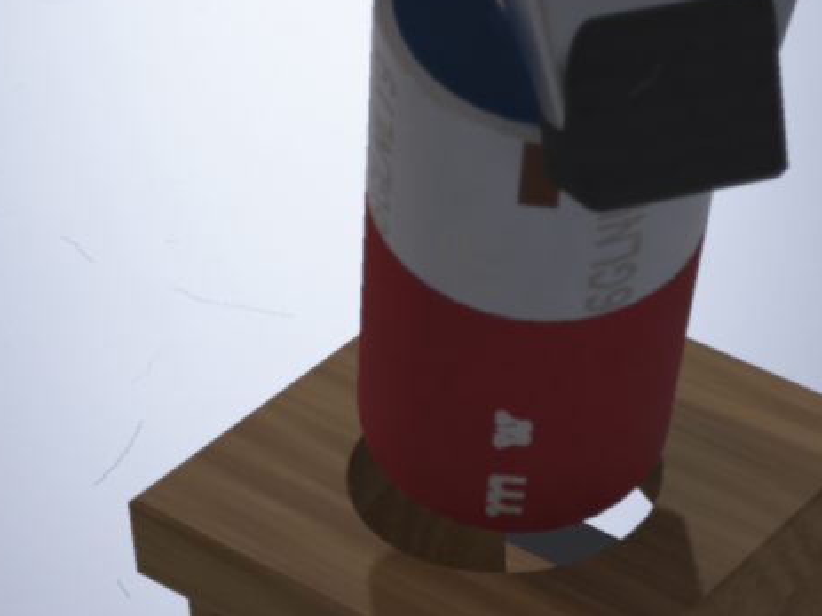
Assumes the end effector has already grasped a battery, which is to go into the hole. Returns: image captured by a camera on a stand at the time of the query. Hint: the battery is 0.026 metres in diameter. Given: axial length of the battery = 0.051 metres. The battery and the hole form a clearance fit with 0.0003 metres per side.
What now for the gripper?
Tilt the battery's back end 5° left and 19° to the far side, pivoting on its tip. Shift the battery 1.0 mm left and 1.6 mm to the near side. Then push it straight in.
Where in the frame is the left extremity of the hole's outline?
(346, 476)
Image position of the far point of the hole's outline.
(501, 375)
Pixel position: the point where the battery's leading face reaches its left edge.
(356, 400)
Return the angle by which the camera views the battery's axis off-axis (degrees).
34°
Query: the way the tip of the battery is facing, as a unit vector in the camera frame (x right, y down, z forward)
[-0.09, 0.58, 0.81]
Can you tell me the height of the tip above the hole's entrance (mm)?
5.8 mm
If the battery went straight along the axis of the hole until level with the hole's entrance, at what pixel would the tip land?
(516, 457)
